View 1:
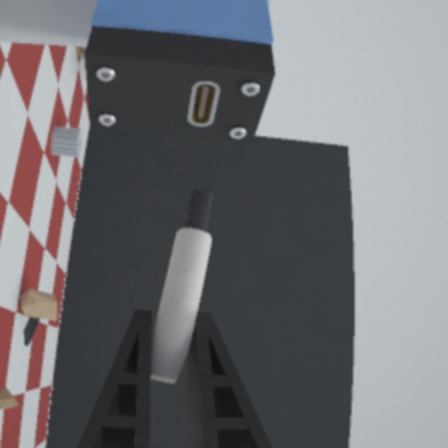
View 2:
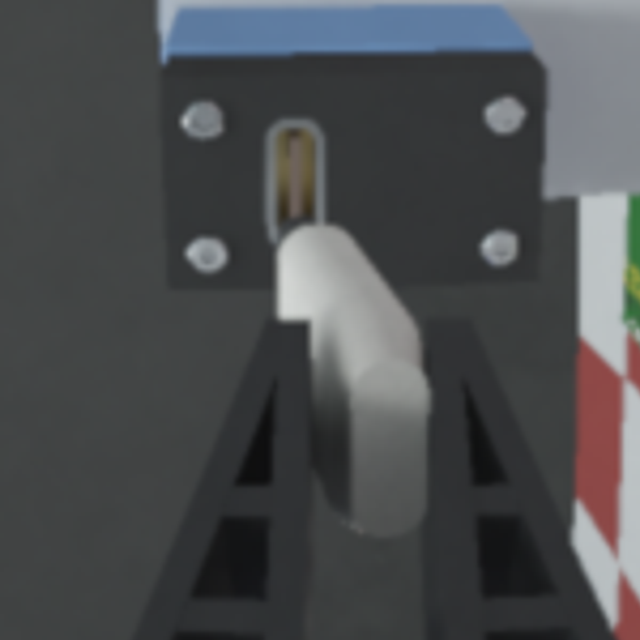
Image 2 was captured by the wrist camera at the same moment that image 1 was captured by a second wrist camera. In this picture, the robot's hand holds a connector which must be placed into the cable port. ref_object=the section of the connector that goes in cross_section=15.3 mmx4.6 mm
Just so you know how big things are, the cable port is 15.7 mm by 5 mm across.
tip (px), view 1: (200, 203)
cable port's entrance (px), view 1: (203, 104)
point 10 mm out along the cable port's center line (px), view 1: (202, 133)
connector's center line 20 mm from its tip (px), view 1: (182, 285)
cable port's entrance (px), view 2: (295, 186)
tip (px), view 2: (301, 286)
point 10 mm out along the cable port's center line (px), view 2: (297, 214)
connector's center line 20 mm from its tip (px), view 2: (337, 354)
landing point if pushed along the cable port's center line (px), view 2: (295, 184)
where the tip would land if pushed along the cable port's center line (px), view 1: (203, 105)
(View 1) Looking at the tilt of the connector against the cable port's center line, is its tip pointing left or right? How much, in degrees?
9 degrees right
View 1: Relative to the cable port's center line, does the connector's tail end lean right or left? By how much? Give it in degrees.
9 degrees left
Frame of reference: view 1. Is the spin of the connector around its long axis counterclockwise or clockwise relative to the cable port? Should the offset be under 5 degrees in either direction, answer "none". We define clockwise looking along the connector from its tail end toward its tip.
none
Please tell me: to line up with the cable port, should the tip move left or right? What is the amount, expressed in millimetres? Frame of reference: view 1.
0 mm
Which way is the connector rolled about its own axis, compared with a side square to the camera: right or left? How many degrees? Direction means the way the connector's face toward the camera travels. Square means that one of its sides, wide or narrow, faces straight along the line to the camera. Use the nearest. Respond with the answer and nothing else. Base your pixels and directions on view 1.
2 degrees right
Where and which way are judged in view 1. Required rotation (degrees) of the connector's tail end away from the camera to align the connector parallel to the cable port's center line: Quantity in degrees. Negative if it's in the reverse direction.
-6
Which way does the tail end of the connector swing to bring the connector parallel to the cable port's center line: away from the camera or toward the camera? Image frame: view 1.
toward
